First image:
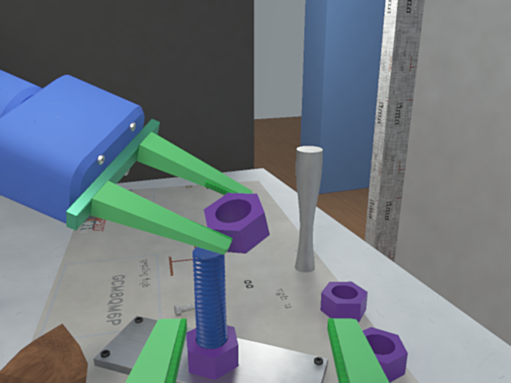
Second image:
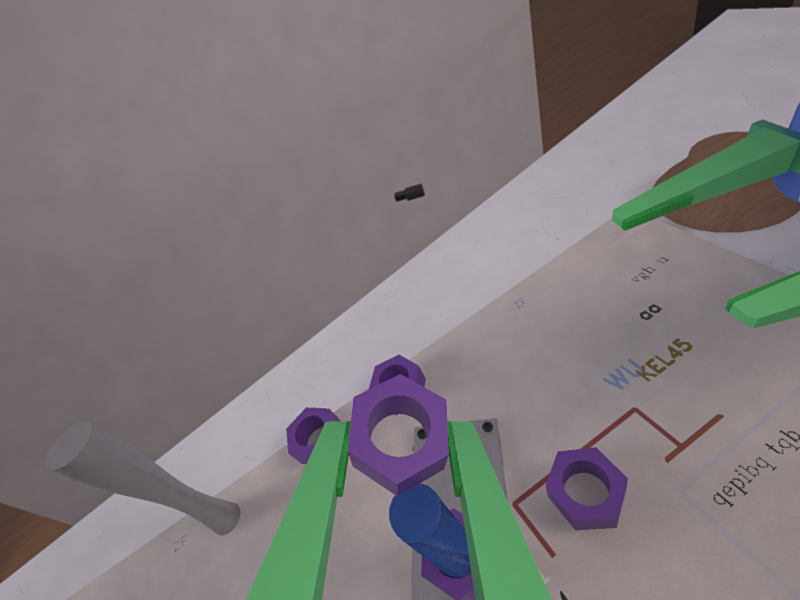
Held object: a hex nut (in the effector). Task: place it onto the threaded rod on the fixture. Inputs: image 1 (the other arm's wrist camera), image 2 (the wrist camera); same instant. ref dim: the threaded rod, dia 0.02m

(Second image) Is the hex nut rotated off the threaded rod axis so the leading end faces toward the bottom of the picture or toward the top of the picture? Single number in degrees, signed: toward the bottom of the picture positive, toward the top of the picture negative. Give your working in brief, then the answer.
Leading end at [399, 441]
10 mm back along its center line: [399, 432]
If it were straight, that would be at [389, 429]
The difference has a component of 2.9 px toward the bottom of the picture
At about 2.73 px/mm, that's 2.9 / 2.73 = 1.1 mm
Its tail end leans asin(1.1 / 10) = 6° that way, so its leading end points toward the top of the picture
So: -6

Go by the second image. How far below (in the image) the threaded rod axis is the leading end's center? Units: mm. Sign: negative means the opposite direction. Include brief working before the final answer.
Leading end at [399, 441], threaded rod at [413, 510]
Gap along the axis ≈ 13.5 mm
Pushed straight on, it lands at [410, 456]
Its miss has a component of 54.6 px toward the top of the picture
Scale that way ≈ 2.78 px/mm
Offset = 54.6 / 2.78 = 19.6 mm
So: -19.6

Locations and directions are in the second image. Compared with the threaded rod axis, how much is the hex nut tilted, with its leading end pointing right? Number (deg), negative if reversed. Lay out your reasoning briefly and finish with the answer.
Leading end at [399, 441]
10 mm back along its center line: [399, 432]
If it were straight, that would be at [389, 429]
The difference has a component of 8.9 px right
At about 2.76 px/mm, that's 8.9 / 2.76 = 3.2 mm
Its tail end leans asin(3.2 / 10) = 19° that way, so its leading end points left
So: -19
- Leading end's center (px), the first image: [239, 233]
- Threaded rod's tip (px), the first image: [208, 250]
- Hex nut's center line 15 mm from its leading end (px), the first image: [234, 213]
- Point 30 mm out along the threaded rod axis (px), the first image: [206, 203]
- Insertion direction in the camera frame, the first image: [0.00, 0.95, 0.33]
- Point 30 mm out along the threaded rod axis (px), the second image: [384, 480]
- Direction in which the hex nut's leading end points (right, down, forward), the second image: [0.00, 0.60, 0.80]
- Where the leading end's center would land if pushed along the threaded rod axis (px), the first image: [240, 254]

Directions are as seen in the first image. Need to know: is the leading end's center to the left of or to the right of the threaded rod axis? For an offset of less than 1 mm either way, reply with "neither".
Right

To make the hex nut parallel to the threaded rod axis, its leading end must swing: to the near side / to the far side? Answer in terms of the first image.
Near side

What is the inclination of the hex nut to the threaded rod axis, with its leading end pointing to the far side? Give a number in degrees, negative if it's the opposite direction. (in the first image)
16
